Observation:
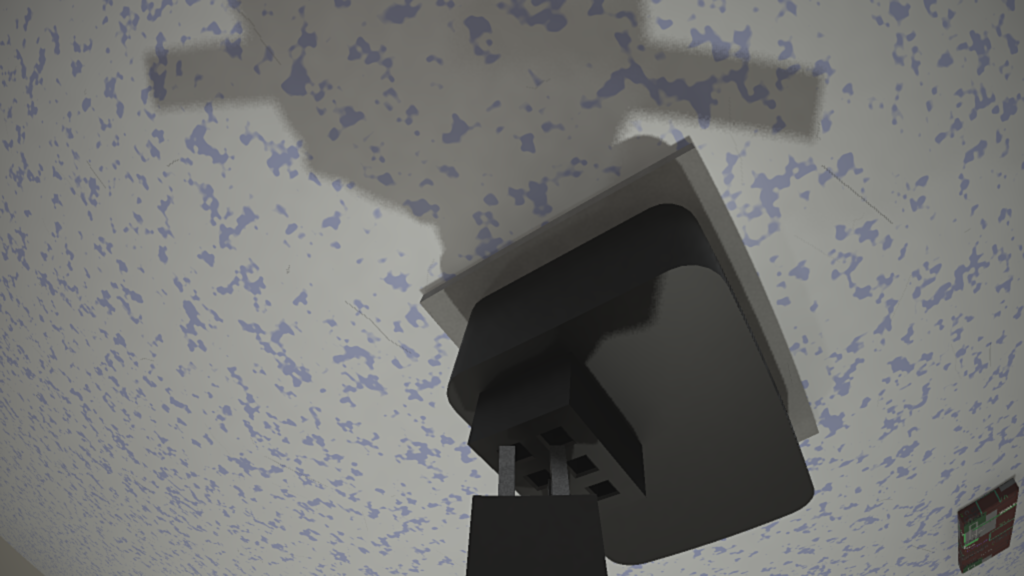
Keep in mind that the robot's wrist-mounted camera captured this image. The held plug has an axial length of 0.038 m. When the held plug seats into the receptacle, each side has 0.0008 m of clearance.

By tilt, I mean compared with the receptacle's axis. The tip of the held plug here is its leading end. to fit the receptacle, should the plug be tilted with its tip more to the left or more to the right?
right

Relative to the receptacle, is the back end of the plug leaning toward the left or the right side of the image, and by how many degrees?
Toward the right side, 6 degrees

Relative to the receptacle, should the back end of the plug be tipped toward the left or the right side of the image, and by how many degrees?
Toward the left side, 6 degrees

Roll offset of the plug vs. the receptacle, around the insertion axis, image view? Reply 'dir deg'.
cw 34

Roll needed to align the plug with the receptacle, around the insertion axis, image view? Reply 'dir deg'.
ccw 34

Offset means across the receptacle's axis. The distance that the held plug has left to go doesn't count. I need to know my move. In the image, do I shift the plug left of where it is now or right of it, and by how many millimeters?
Right of it, 4.9 mm

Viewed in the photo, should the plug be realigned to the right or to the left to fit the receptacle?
Right

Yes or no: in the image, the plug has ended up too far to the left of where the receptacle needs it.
Yes

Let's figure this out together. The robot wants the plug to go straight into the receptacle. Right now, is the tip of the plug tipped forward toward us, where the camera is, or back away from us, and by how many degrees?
Back away from us, 4 degrees.

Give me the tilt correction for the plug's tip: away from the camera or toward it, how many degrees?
Toward the camera, 4°
